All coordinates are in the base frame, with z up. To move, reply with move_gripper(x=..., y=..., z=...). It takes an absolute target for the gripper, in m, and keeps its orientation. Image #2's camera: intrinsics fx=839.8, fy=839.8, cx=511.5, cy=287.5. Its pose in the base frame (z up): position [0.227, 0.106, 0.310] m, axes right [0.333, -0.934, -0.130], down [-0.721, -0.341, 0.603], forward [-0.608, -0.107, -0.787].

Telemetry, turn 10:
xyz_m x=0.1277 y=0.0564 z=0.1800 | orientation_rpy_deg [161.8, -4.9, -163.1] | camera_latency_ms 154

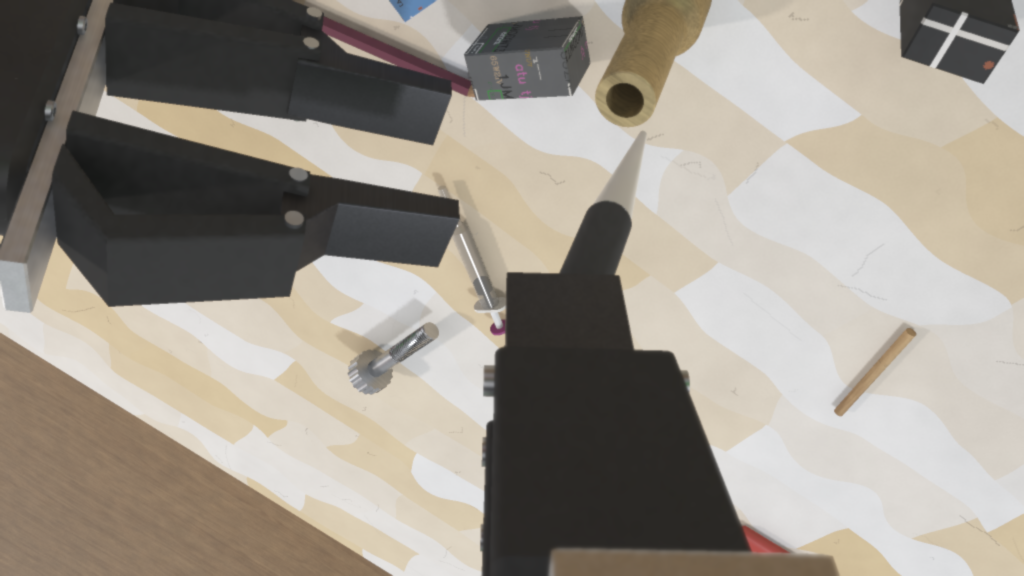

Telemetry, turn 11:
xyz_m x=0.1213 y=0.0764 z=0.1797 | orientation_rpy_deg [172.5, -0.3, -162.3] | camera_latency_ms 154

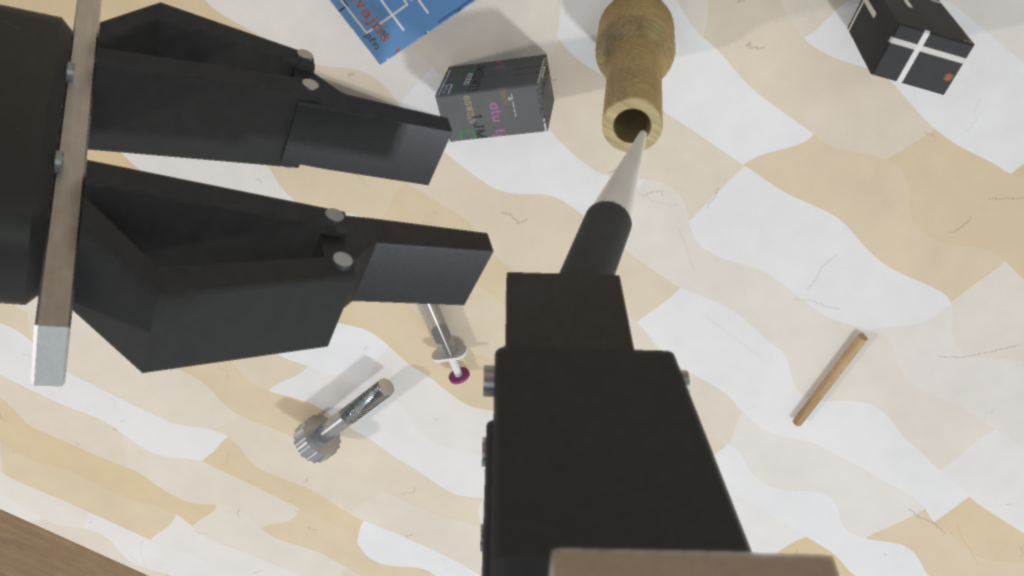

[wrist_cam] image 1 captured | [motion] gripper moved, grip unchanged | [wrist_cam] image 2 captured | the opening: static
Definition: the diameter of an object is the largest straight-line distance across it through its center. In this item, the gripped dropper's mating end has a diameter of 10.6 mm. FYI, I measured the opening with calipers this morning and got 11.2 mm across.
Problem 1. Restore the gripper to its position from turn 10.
move_gripper(x=0.1277, y=0.0564, z=0.1800)

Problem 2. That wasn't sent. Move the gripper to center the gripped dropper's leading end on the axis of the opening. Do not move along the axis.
move_gripper(x=0.1179, y=0.0784, z=0.1797)
